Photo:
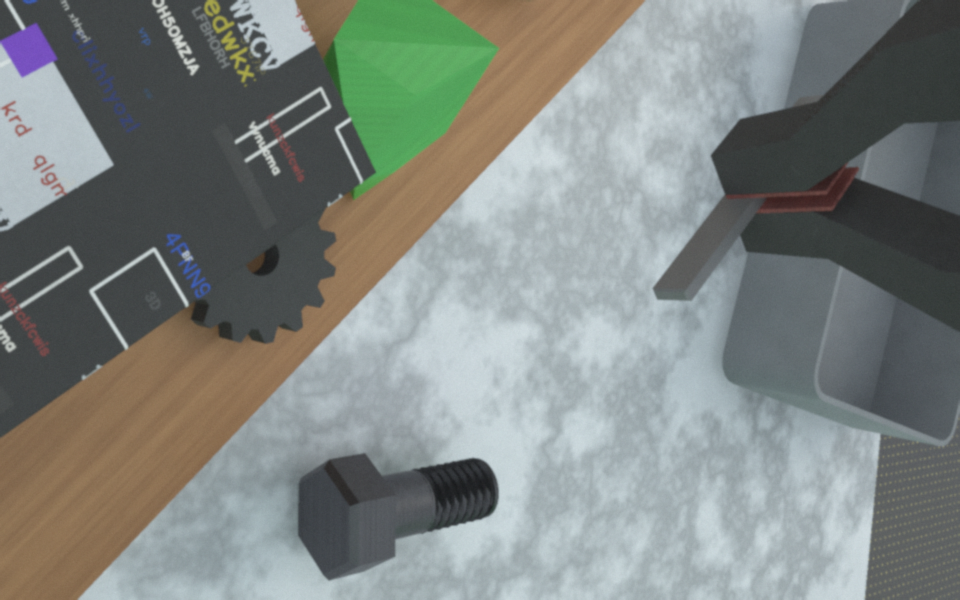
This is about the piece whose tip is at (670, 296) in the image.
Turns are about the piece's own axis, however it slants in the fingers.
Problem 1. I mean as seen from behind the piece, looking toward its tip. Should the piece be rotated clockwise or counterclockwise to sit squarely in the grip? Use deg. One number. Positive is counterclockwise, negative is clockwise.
0

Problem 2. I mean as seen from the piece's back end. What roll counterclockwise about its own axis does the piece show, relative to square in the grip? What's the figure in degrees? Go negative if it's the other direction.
0
